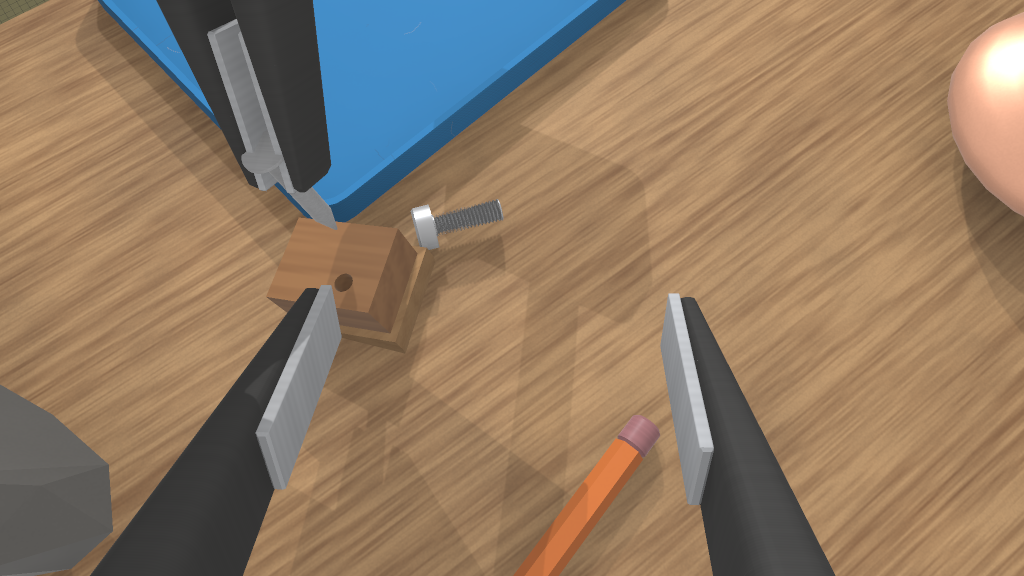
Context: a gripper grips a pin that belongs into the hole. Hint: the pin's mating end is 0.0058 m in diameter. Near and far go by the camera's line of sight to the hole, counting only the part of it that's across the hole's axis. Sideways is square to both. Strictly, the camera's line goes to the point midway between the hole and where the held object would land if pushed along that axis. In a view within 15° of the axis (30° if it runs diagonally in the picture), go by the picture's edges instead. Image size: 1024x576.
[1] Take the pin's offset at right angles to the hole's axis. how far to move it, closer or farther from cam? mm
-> closer, 6 mm
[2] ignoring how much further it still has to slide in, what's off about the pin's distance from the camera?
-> it's too far
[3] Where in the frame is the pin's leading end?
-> [336, 228]
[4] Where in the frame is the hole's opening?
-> [343, 282]
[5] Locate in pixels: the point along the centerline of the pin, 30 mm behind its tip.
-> [283, 171]
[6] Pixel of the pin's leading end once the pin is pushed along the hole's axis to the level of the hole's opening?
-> [355, 249]
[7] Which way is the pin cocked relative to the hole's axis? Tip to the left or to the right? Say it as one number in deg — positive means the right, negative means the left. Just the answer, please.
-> 0
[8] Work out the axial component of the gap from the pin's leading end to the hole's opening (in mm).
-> 13 mm
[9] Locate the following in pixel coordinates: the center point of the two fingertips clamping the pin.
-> [292, 180]
